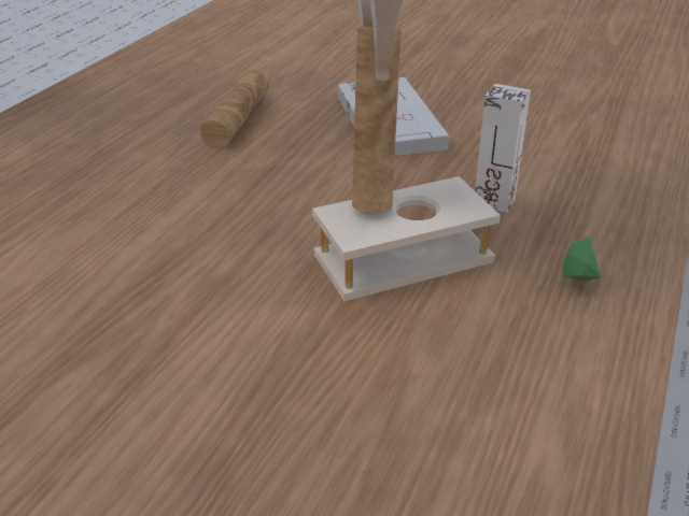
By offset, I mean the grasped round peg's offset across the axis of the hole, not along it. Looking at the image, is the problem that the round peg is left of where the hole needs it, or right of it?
It's left of it.
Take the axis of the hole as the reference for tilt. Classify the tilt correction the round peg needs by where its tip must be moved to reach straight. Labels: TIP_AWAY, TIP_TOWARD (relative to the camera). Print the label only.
TIP_AWAY
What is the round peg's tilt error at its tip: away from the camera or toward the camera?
The tip is off by 14.2° toward the camera.
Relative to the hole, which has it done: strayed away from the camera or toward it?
toward
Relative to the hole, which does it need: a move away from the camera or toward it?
away
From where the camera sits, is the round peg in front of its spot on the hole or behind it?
in front
